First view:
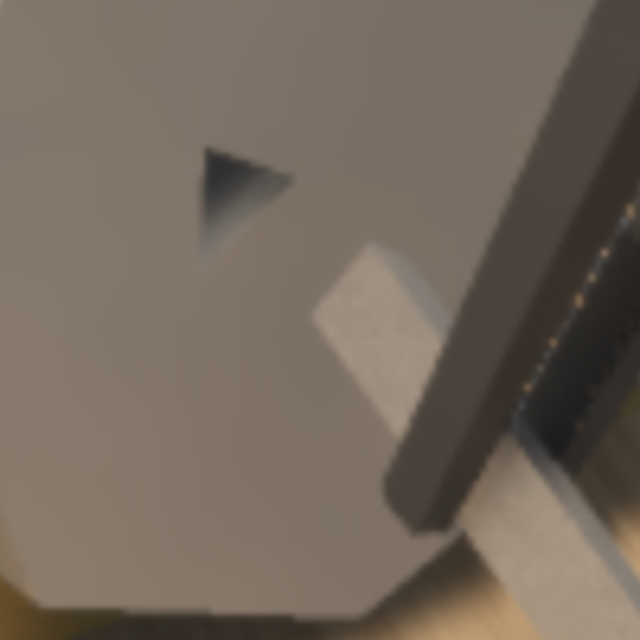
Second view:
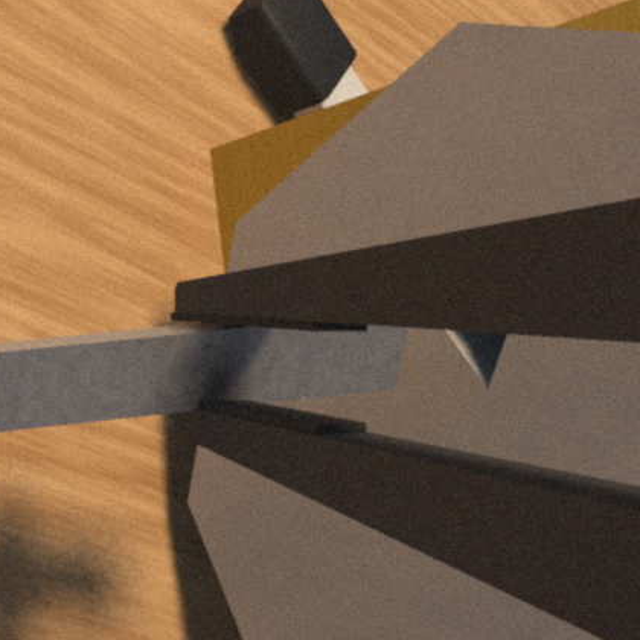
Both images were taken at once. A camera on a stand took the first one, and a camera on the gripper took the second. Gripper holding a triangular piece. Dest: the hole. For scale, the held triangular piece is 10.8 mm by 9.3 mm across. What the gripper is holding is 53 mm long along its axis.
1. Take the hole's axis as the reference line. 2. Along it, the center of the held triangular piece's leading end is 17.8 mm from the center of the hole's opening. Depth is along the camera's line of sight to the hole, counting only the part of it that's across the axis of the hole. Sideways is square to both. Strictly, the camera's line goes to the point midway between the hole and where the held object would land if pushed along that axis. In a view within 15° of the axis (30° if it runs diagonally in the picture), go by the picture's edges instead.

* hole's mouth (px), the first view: (233, 199)
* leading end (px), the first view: (363, 272)
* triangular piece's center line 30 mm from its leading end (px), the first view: (553, 535)
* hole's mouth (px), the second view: (478, 327)
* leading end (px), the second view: (391, 335)
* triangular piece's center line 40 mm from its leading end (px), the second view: (48, 370)
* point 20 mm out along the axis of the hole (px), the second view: (376, 330)
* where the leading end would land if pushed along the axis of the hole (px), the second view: (481, 332)
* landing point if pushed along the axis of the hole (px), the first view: (238, 195)

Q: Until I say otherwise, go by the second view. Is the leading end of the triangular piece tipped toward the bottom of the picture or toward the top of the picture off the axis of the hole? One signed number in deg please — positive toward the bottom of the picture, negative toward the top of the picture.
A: -4

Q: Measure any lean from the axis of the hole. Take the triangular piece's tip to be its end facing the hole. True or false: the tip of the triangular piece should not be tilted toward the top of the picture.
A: True

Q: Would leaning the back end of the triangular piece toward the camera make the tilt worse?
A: No

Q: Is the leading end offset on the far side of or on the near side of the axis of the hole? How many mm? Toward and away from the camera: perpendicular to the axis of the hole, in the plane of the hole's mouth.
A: near side, 0.3 mm

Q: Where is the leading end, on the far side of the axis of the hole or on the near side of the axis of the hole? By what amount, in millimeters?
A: near side, 0.3 mm

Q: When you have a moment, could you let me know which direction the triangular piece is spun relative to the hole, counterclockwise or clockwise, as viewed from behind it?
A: Clockwise

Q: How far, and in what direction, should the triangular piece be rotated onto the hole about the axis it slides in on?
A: 10 degrees counterclockwise

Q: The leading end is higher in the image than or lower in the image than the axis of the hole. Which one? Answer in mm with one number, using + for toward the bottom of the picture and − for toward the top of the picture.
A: +0.6

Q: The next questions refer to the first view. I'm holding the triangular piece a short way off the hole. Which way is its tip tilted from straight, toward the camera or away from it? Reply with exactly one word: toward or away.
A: toward

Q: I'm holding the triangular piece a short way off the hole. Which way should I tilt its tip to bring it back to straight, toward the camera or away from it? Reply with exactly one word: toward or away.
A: away
